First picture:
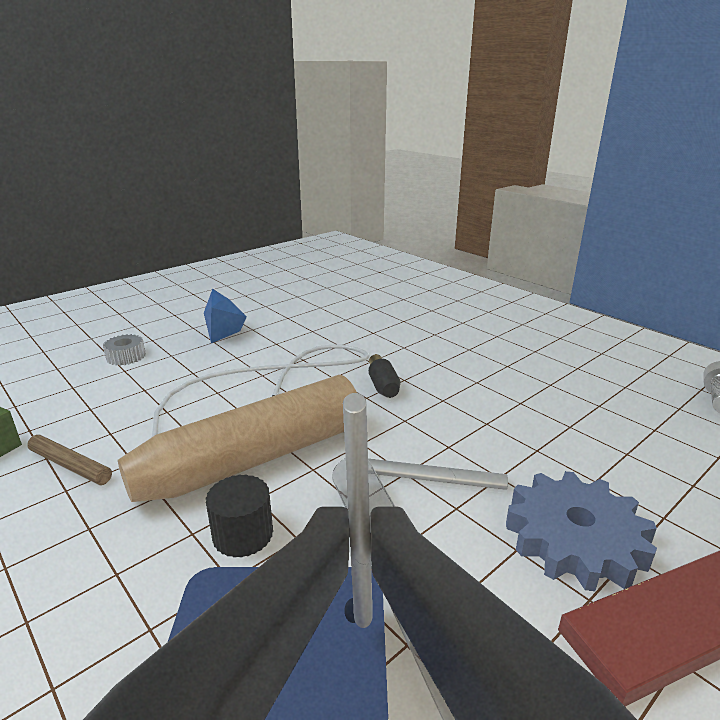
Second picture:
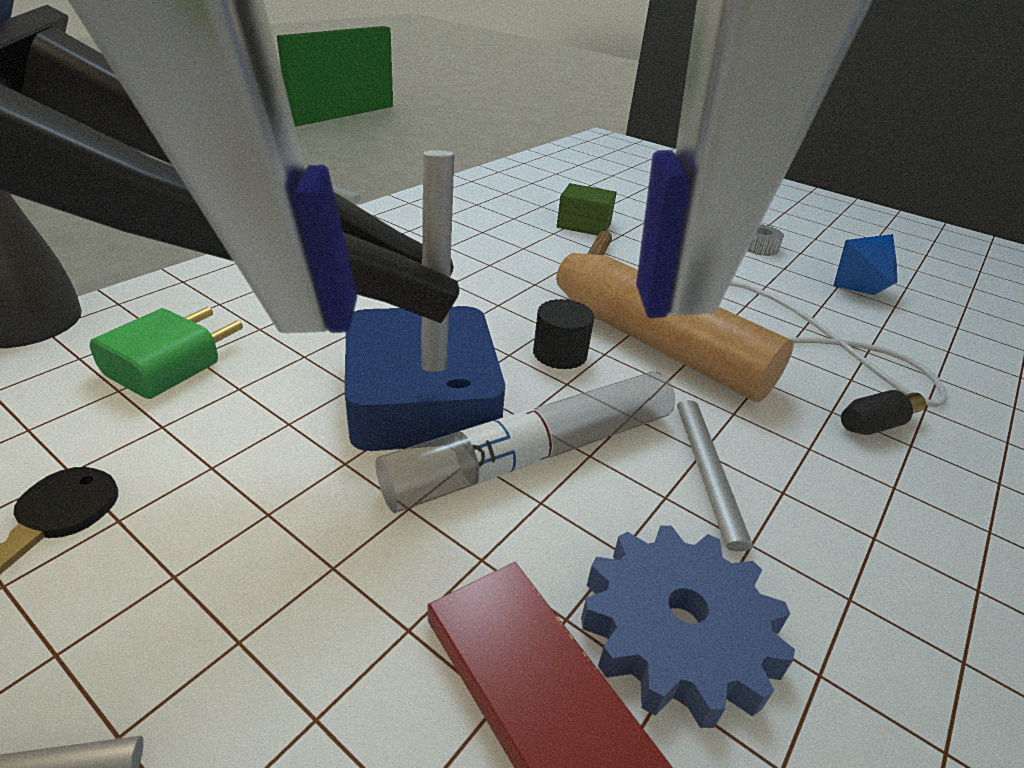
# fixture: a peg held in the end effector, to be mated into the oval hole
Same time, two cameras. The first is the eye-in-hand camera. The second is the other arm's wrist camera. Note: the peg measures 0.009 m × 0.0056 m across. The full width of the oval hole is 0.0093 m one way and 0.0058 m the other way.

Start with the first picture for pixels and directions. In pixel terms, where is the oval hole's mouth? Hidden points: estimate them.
(353, 610)

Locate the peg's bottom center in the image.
(363, 615)

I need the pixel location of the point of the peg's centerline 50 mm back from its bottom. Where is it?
(357, 482)

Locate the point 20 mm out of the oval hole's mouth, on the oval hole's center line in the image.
(353, 566)

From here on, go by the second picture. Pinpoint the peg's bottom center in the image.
(434, 367)

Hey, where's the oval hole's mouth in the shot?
(458, 383)

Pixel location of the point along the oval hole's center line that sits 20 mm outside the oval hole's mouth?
(460, 338)

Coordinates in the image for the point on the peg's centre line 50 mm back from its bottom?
(437, 233)

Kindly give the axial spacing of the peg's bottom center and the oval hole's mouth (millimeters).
9.9 mm

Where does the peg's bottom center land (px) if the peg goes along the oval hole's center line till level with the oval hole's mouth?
(434, 389)

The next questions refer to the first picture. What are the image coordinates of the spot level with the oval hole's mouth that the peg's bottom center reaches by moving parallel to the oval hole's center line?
(363, 636)

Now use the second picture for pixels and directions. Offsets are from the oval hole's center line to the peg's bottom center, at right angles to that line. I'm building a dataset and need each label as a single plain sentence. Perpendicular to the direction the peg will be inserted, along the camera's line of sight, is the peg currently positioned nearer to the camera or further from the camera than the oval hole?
It is positioned nearer to the camera.

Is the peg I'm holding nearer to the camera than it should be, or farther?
It's nearer than it should be.

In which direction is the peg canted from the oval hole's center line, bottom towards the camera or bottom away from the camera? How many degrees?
towards, 2 degrees

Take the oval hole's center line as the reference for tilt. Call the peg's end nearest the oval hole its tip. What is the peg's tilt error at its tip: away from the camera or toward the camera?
The tip is off by 2° toward the camera.

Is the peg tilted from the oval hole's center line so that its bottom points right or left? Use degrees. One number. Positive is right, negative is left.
-1

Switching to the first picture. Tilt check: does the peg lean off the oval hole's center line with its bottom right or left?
right

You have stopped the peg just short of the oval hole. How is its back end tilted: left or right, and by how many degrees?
Left, 2°
